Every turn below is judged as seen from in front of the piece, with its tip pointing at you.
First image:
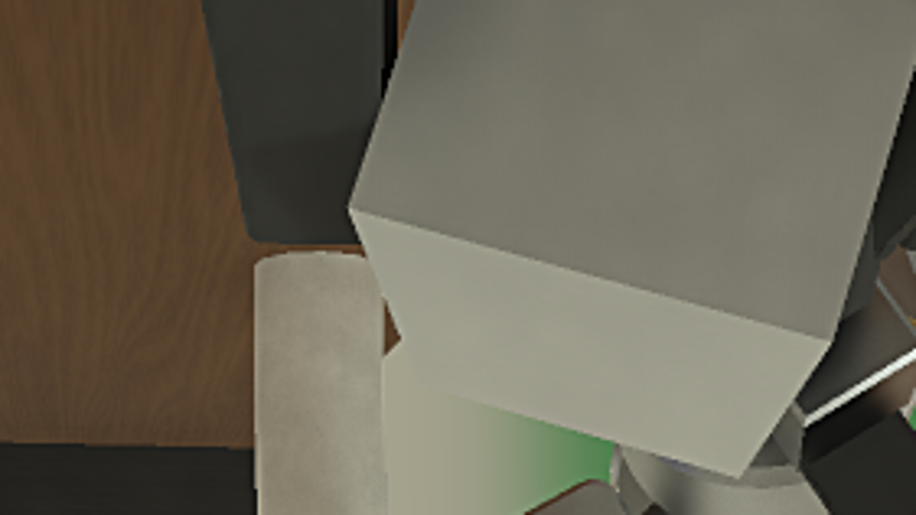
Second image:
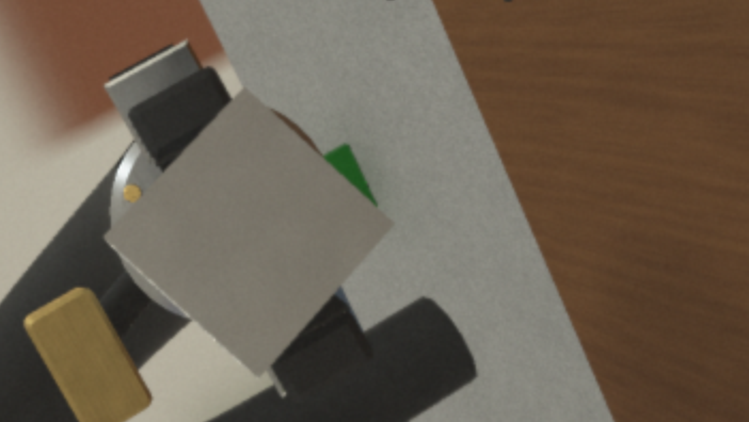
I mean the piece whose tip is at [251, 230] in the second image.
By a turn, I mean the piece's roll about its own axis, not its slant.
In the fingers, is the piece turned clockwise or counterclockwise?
Counterclockwise
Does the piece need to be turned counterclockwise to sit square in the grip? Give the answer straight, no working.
No
